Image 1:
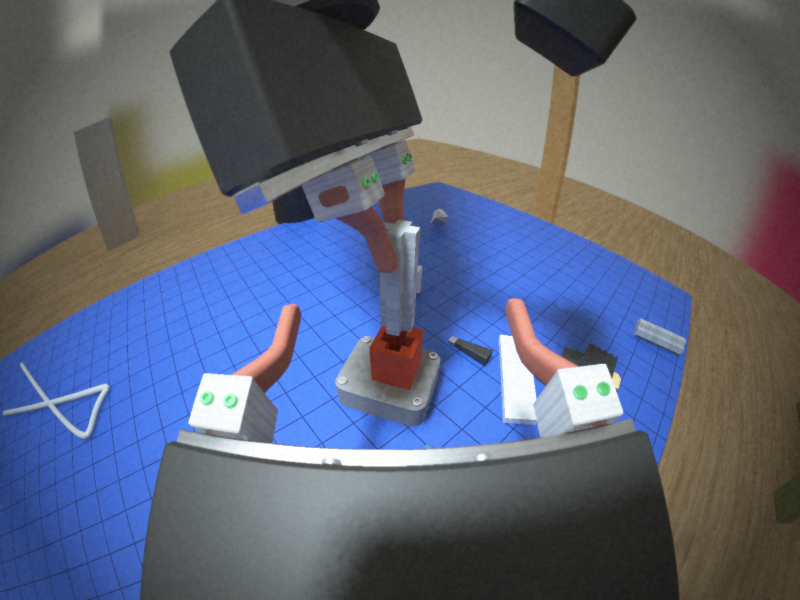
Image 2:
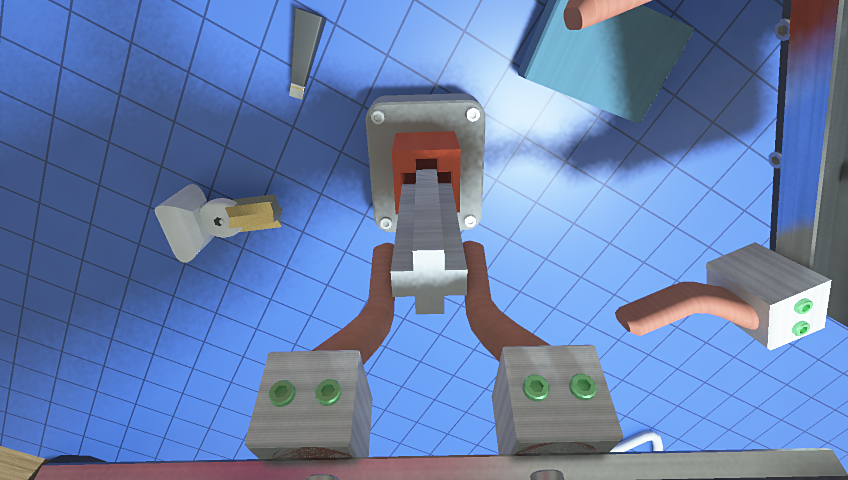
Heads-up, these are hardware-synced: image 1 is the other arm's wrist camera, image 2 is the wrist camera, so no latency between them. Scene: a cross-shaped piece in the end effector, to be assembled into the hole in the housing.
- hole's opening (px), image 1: (397, 338)
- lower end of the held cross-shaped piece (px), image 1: (397, 324)
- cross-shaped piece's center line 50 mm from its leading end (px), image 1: (399, 241)
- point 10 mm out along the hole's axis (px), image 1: (397, 325)
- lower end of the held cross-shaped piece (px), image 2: (427, 193)
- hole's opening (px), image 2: (426, 183)
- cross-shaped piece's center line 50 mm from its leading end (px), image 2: (428, 267)
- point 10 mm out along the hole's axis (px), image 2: (427, 192)
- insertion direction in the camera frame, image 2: [-0.01, -0.45, 0.89]
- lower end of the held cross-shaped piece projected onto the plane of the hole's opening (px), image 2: (426, 183)
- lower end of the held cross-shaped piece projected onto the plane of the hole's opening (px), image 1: (397, 338)
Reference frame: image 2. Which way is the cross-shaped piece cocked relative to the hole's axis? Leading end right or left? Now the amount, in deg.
right, 0.4°
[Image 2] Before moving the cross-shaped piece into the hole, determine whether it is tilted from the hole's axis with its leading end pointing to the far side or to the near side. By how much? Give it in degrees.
0.0°
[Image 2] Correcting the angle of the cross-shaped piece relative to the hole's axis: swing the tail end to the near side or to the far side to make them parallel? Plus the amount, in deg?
0.0°
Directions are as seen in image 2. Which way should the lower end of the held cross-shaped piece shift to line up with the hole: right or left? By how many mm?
right, 0.1 mm
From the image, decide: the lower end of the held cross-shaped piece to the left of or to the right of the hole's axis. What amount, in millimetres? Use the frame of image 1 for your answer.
0.0 mm
